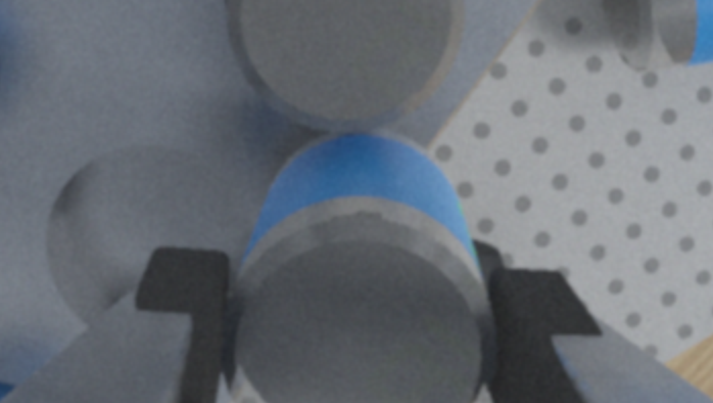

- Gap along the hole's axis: 11 mm
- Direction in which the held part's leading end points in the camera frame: [0.08, -0.18, 0.98]
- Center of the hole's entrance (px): (149, 249)

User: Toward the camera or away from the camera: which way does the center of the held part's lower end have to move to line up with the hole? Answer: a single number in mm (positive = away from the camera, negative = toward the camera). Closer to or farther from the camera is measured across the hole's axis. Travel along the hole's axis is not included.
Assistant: 13
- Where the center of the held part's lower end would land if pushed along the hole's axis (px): (358, 204)
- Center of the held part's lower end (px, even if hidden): (362, 221)

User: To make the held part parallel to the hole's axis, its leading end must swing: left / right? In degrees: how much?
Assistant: 4° left

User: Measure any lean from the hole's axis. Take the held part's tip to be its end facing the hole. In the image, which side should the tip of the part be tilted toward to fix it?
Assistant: Left
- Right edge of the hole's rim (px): (254, 264)
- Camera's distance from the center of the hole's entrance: 19.7 cm
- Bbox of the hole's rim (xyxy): [46, 145, 255, 348]
